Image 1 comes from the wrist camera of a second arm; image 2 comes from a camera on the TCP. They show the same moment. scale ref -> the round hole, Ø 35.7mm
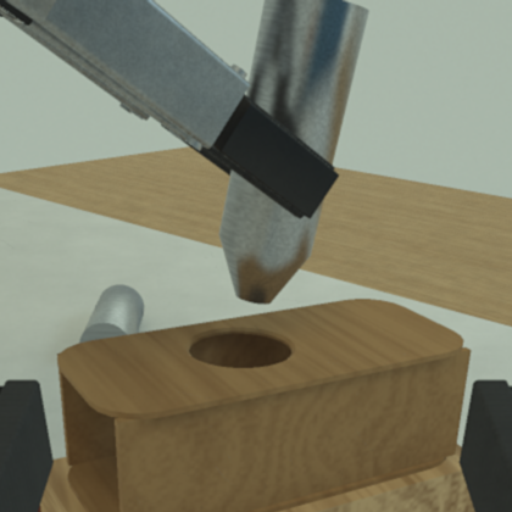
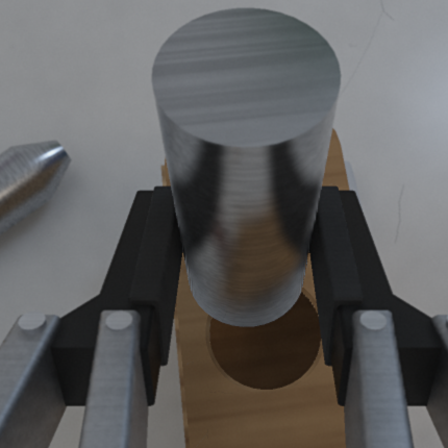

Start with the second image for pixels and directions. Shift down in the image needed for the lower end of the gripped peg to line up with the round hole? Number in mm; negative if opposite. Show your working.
Leading end at (246, 300), round hole at (265, 331)
Gap along the axis ≈ 14.7 mm
Pushed straight in, it lands at (246, 310)
Its miss has a component of 21.1 px up in the image
Scale that way ≈ 3.11 px/mm
Offset = 21.1 / 3.11 = 6.8 mm
Answer: 6.8
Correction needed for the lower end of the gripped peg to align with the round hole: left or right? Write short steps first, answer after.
Leading end at (246, 300), round hole at (265, 331)
Gap along the axis ≈ 14.7 mm
Pushed straight in, it lands at (246, 310)
Its miss has a component of 19.0 px left
Scale that way ≈ 3.14 px/mm
Offset = 19.0 / 3.14 = 6.1 mm
Answer: Right
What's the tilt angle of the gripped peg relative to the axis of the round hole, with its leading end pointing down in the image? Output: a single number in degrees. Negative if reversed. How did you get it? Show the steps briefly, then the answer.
Leading end at (246, 300)
50 mm back along its center line: (246, 211)
If it were straight, that would be at (244, 251)
The difference has a component of 41.1 px up in the image
At about 4.19 px/mm, that's 41.1 / 4.19 = 9.8 mm
Its top leans asin(9.8 / 50) = 11° that way, so its leading end points down in the image
Answer: 11
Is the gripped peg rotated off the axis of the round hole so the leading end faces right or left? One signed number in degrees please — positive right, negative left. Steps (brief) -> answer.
Leading end at (246, 300)
50 mm back along its center line: (246, 211)
If it were straight, that would be at (244, 251)
The difference has a component of 1.3 px right
At about 4.43 px/mm, that's 1.3 / 4.43 = 0.3 mm
Its top leans asin(0.3 / 50) = 0° that way
Answer: 0
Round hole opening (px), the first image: (240, 346)
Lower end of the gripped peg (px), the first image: (253, 298)
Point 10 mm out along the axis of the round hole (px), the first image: (240, 319)
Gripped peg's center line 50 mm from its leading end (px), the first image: (285, 149)
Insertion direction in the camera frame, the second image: [0.01, 0.33, 0.94]
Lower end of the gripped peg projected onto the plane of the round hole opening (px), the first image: (252, 338)
